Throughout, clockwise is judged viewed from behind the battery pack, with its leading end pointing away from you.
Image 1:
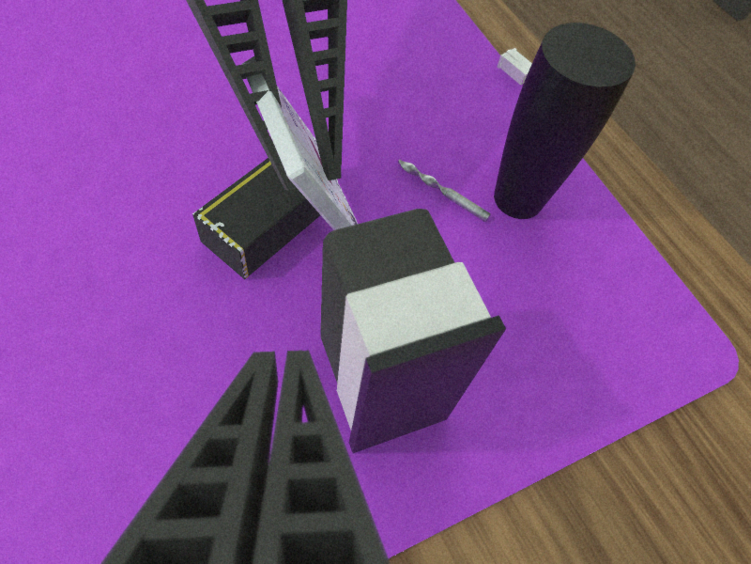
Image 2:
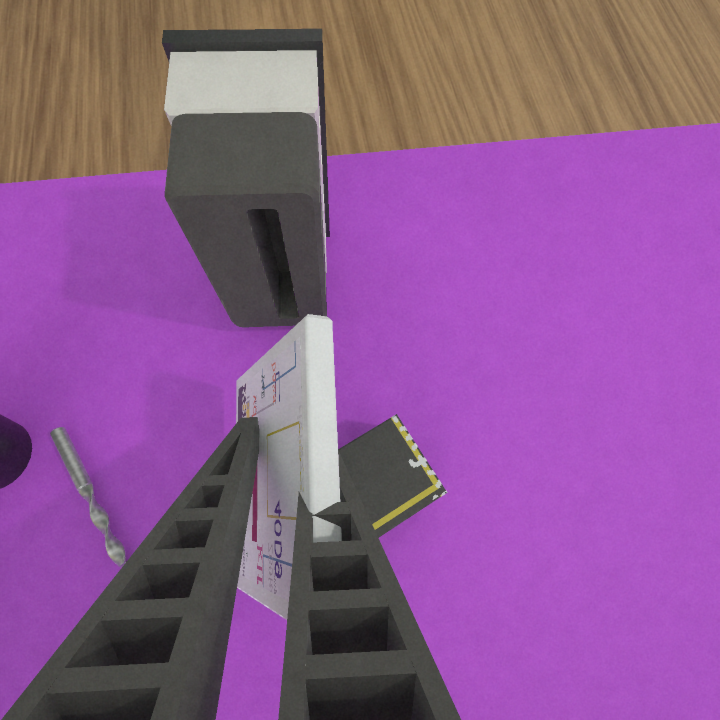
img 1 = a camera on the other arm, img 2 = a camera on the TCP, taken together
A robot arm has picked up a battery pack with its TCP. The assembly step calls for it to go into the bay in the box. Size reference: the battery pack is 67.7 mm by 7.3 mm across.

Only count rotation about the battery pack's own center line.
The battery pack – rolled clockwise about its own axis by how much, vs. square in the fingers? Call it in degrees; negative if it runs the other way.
+25
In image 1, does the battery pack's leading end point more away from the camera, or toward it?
Toward
